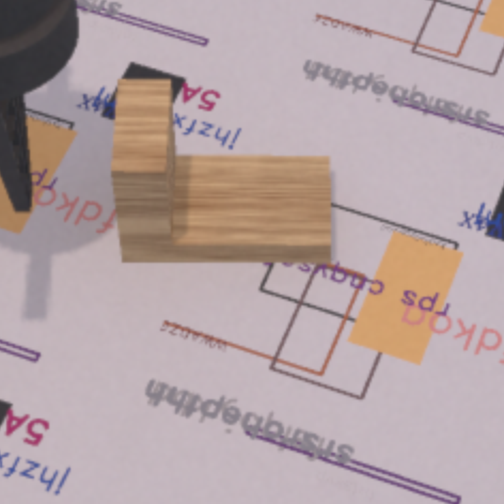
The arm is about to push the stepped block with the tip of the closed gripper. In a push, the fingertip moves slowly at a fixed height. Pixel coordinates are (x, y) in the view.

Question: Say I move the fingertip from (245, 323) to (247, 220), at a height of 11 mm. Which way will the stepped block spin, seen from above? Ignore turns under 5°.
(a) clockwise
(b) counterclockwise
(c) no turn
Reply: b
